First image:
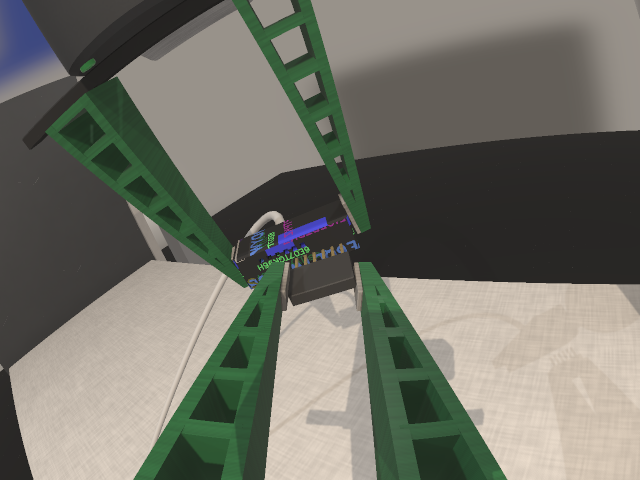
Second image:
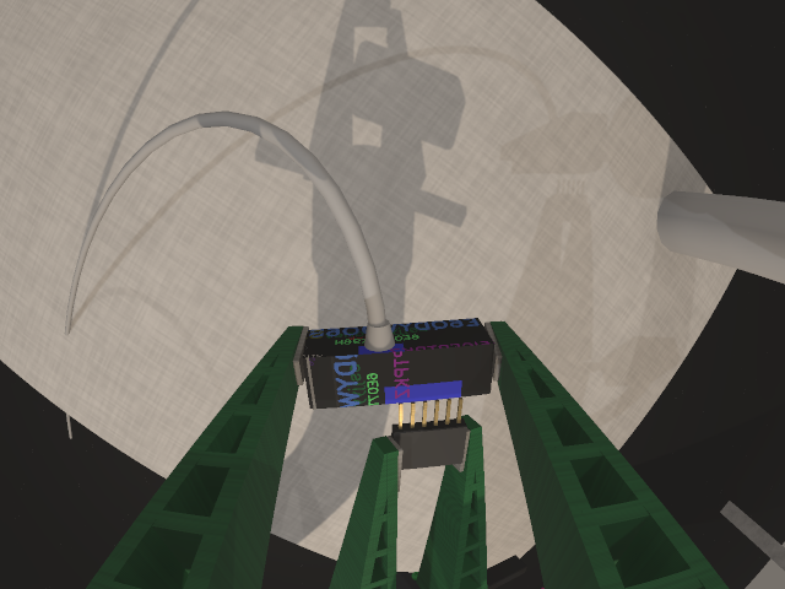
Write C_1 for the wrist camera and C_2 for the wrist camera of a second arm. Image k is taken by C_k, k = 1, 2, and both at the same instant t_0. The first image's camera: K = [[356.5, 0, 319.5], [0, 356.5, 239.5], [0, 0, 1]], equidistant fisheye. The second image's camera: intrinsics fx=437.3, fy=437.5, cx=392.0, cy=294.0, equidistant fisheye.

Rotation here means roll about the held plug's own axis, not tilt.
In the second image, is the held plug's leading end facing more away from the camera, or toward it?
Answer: Toward
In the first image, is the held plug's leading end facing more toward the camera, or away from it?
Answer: Away
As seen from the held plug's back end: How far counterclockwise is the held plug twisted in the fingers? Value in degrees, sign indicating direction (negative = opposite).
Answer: 19
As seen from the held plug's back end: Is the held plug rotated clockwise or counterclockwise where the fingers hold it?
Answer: Counterclockwise
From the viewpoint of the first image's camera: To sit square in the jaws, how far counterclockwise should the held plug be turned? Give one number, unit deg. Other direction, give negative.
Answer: -19
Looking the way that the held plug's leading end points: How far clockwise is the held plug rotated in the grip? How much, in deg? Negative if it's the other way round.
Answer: -19
